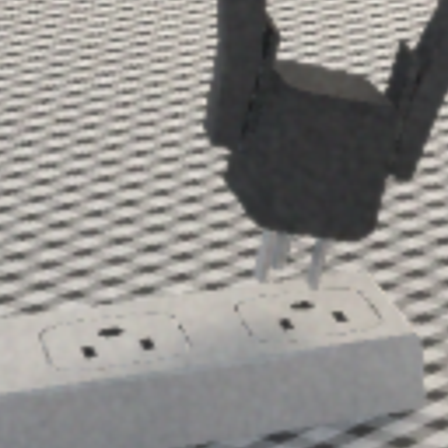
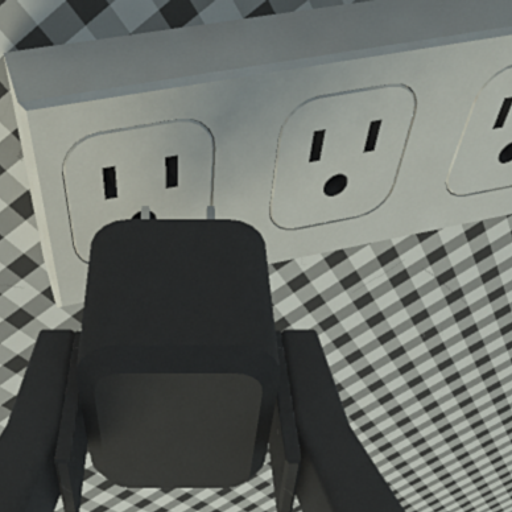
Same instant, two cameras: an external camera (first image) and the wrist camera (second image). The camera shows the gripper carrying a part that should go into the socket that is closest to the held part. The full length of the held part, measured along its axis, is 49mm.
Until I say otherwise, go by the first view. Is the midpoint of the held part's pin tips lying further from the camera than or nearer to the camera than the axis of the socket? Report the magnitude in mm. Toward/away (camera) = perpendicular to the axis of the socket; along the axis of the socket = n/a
Further, 3 mm
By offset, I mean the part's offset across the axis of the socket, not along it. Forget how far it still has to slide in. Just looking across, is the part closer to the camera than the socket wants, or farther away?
farther away
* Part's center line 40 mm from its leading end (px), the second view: (178, 392)
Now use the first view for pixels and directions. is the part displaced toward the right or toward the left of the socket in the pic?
toward the left
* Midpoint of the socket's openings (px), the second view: (142, 198)
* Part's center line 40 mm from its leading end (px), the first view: (319, 117)
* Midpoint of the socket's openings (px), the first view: (307, 313)
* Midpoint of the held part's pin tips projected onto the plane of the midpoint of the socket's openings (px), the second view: (166, 211)
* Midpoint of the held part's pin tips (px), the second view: (178, 238)
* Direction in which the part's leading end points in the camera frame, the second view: [0.00, -0.79, 0.61]
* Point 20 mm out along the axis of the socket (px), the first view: (303, 234)
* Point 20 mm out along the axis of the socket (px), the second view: (169, 262)
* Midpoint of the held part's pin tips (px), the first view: (280, 276)
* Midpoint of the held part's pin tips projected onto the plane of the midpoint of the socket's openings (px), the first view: (282, 310)
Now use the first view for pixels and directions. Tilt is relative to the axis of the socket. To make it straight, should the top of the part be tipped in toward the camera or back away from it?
It should be tipped 3 degrees in toward the camera.
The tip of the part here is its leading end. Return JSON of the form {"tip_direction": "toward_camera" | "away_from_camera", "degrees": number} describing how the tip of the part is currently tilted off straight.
{"tip_direction": "toward_camera", "degrees": 3}
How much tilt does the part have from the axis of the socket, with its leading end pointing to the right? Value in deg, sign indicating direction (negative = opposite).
-16
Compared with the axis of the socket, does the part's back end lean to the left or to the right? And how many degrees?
Right, 16°
